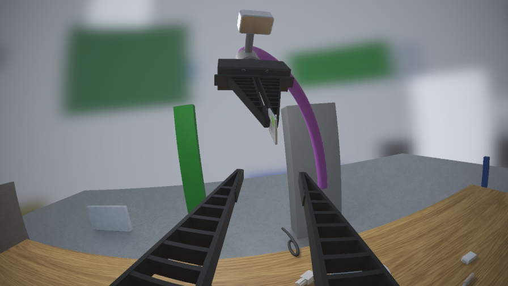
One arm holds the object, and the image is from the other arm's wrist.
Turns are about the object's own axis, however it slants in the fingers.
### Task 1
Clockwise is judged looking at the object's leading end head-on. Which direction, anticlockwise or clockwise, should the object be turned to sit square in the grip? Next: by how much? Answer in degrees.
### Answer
7° clockwise
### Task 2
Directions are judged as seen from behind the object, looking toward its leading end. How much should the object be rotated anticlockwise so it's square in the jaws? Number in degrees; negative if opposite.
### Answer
7
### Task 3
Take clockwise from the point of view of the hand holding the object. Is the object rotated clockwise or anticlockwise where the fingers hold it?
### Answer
Clockwise
